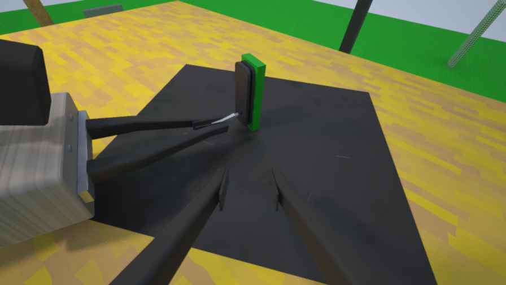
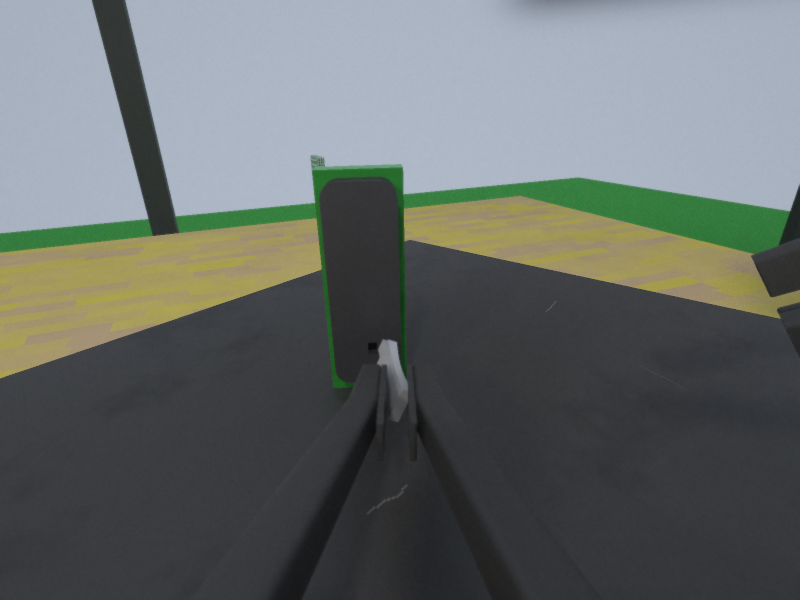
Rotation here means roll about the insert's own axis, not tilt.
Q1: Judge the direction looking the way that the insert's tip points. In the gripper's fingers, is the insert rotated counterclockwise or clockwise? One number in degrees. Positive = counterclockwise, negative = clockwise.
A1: -23.4

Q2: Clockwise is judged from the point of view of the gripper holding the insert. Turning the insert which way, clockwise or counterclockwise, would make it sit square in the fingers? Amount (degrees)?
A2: 23.4° counterclockwise

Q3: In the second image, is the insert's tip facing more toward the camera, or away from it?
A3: Away
